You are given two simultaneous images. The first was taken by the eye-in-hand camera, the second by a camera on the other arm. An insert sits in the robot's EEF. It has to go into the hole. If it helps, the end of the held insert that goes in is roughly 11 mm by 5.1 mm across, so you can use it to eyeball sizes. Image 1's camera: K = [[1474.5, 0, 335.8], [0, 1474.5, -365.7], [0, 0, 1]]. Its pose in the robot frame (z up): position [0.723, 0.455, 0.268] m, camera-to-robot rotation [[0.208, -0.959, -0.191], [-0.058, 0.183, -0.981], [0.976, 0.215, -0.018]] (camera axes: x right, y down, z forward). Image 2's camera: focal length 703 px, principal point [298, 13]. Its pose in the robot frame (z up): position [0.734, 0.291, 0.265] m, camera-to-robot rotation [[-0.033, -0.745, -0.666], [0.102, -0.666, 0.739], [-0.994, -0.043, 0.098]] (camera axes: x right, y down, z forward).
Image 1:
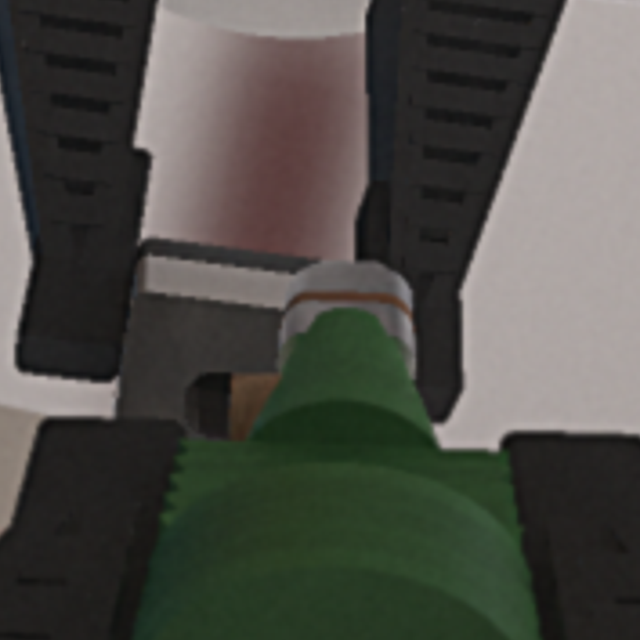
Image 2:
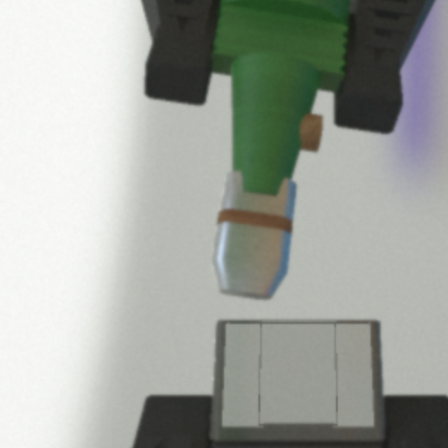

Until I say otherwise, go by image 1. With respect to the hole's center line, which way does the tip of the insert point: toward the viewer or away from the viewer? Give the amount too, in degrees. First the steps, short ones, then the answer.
Tip at [348, 280]
30 mm back along its center line: [343, 454]
If it were straight, that would be at [397, 382]
The difference has a component of 51.4 px away from the viewer
At about 15.22 px/mm, that's 51.4 / 15.22 = 3.4 mm
Its tail end leans asin(3.4 / 30) = 7° that way, so its tip points toward the viewer
Final answer: 7 degrees toward

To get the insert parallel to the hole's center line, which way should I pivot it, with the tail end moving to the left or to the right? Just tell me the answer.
right

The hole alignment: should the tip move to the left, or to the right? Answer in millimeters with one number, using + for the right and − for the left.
-11.9

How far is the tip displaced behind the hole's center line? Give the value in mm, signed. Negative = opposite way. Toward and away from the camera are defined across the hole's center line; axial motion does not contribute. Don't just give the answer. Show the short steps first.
Image 1: tip at [348, 280], hole at [246, 408]
Image 2: tip at [245, 294], hole at [298, 321]
Let g be the gap along the axis, d the offset away from image 1's camera, and s the offset to the right in image 1
s ≈ 11.9 mm
In image 1 it looks -8.4 mm out along the axis: 0.29 g + 0.95 d - 0.13 s = -8.4
In image 2 it looks 3.4 mm out along the axis: 1.0 g - 0.03 d + 0.01 s = 3.4
Solving: g = 3.0 mm, d = -8.1 mm
Final answer: -8.1

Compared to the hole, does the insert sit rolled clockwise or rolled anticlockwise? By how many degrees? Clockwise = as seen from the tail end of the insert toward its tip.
8 degrees anticlockwise

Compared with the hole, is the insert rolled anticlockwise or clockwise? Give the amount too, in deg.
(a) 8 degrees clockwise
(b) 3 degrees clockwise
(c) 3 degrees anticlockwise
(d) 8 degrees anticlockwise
d

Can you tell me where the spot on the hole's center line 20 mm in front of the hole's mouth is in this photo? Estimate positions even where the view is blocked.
[258, 492]

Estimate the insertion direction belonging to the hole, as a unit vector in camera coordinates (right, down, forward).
[-0.11, 0.19, 0.98]

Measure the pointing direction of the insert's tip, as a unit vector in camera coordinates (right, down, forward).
[0.02, 0.03, 1.00]

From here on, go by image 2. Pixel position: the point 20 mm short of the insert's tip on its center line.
[264, 158]

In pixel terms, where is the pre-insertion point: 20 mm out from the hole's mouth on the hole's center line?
[298, 188]

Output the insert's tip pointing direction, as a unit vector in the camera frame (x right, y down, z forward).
[-0.10, 0.81, -0.58]

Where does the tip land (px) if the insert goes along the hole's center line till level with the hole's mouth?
[244, 319]

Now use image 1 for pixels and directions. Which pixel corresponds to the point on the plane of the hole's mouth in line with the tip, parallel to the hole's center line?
[345, 272]
